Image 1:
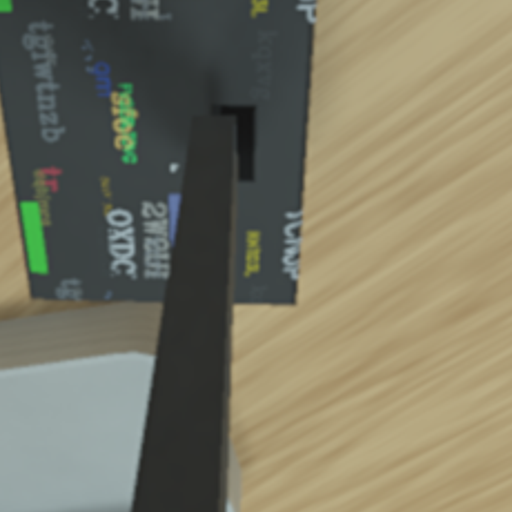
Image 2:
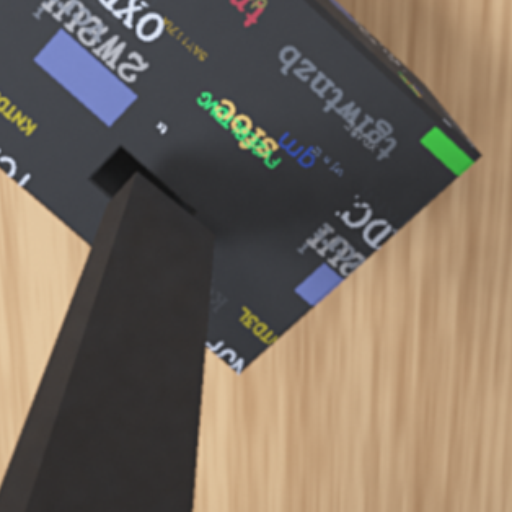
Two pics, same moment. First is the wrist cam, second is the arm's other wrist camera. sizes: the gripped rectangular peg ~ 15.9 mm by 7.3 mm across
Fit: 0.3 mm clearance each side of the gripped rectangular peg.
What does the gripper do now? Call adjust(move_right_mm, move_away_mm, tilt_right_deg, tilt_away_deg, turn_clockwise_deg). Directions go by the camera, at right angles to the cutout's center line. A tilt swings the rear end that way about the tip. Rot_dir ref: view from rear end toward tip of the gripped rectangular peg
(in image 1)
adjust(3.0, 3.0, -1, 2, 2)
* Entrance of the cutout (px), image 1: (233, 144)
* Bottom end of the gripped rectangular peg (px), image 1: (215, 156)
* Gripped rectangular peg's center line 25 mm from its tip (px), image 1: (207, 252)
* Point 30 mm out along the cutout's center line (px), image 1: (223, 257)
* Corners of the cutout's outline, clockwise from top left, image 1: (211, 105), (255, 107), (253, 181), (212, 180)
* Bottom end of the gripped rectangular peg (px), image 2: (161, 219)
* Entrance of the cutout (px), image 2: (142, 195)
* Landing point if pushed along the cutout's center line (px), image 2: (167, 197)
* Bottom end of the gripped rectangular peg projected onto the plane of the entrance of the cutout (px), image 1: (218, 129)
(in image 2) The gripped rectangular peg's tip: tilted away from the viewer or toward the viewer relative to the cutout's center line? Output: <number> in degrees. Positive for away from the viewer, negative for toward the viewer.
-2
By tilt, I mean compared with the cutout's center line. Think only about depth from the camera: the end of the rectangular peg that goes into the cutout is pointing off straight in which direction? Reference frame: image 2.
Toward the camera
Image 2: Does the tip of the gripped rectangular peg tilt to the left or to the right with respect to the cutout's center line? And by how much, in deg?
1° left
